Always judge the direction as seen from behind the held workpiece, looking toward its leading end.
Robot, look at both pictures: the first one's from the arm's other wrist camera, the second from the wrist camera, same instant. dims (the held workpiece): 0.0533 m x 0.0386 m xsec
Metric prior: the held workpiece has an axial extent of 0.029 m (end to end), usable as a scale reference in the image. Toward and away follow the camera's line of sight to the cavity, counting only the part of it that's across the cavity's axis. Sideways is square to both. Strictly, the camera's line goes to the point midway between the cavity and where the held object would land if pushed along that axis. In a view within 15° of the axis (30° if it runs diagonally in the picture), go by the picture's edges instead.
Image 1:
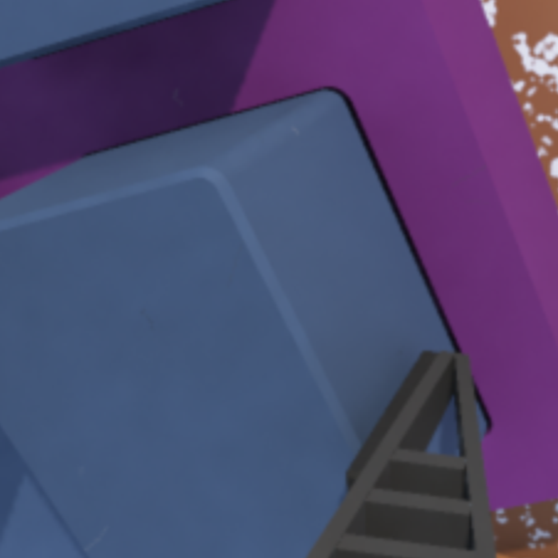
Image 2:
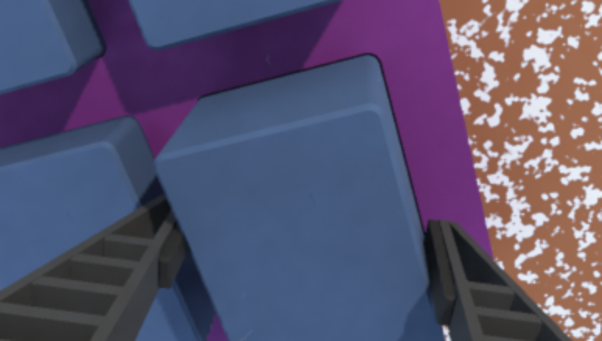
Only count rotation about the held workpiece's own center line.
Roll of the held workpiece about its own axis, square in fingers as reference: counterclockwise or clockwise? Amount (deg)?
23 degrees counterclockwise
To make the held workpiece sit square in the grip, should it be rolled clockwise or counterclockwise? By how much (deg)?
23 degrees clockwise
